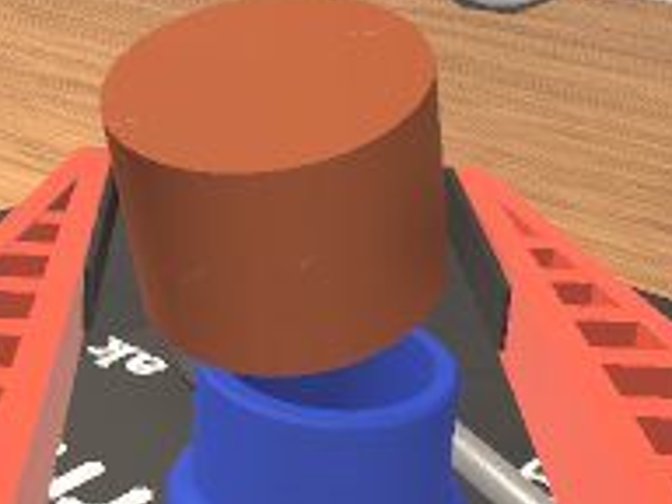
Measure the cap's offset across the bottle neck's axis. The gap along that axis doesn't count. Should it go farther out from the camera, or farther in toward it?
Farther out from the camera, 3.8 mm.
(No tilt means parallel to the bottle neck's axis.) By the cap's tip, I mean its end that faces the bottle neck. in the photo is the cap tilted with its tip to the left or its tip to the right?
right
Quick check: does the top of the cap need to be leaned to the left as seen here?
No.
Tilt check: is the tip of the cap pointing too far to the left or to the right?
right
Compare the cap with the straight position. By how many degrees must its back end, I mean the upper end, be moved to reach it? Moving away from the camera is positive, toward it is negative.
+17°
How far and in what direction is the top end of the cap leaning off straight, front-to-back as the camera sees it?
17° toward the camera
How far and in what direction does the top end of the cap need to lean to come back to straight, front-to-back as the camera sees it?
17° away from the camera
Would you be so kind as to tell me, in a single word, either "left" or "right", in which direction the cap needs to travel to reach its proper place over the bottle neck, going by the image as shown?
right
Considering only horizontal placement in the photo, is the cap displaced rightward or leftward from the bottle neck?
It's displaced leftward.
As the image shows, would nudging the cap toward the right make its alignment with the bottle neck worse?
No
